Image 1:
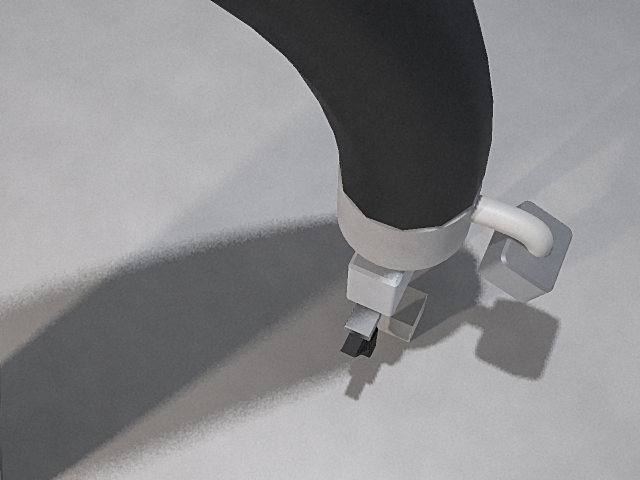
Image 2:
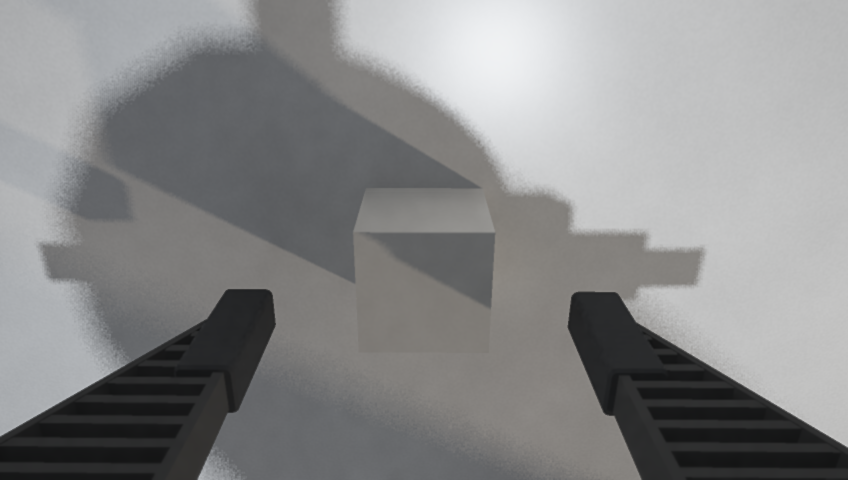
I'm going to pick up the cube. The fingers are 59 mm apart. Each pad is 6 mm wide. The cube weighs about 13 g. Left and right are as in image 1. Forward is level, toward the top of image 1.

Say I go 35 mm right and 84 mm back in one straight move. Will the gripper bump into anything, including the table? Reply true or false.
true
